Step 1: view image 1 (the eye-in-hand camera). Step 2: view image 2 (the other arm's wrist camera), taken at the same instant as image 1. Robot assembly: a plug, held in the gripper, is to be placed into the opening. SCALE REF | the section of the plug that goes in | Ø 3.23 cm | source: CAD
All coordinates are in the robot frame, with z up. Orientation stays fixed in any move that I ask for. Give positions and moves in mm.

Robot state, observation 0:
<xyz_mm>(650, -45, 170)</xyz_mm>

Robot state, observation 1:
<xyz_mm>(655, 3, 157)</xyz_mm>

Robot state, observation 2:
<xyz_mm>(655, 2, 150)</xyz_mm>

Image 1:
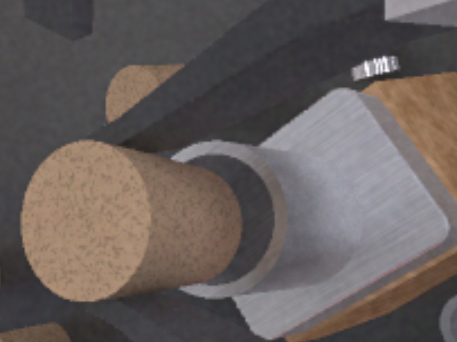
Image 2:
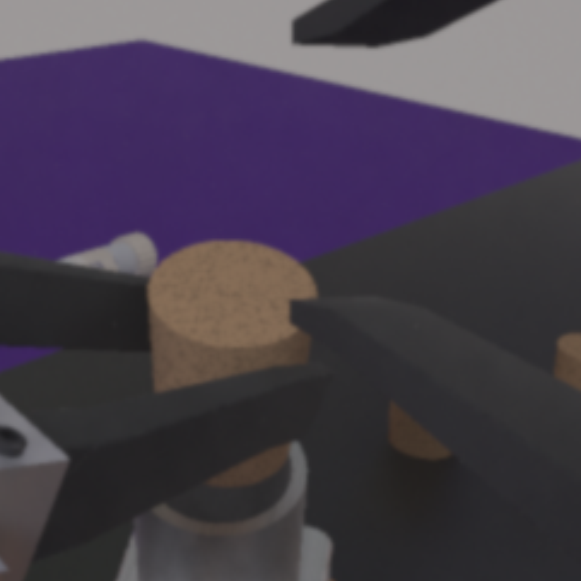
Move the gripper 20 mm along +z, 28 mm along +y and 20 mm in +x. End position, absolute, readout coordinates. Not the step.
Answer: (675, 30, 170)
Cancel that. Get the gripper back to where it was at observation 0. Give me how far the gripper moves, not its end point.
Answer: (-5, -47, 20)
